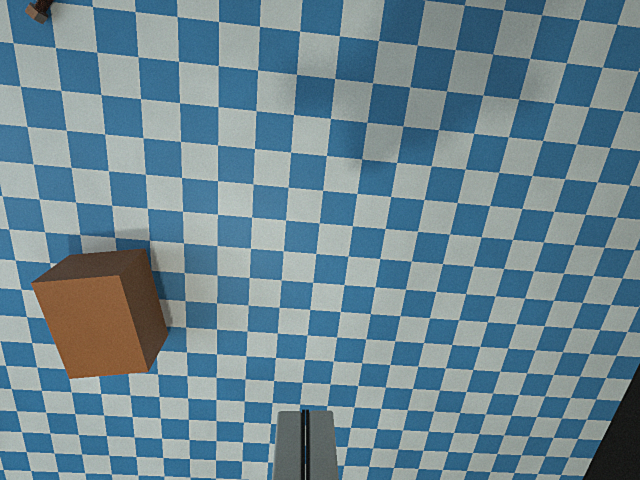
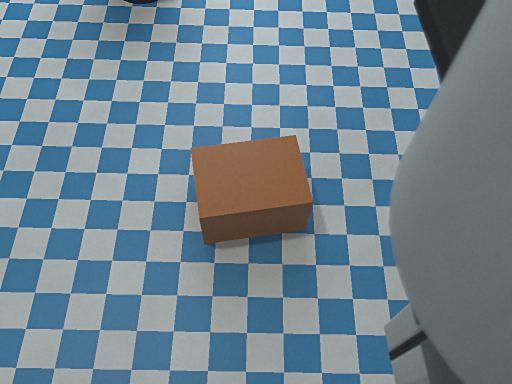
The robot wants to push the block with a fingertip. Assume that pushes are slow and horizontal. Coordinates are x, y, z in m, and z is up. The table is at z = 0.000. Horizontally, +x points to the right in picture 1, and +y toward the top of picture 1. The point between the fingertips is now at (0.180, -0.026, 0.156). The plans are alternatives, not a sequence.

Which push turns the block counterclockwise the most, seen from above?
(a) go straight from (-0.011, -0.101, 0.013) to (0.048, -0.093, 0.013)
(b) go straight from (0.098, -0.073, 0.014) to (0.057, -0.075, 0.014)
(a)

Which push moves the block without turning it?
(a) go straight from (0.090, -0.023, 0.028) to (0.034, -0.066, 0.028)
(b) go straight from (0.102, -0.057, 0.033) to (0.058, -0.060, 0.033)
(b)

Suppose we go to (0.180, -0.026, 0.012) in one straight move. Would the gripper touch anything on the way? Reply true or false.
false
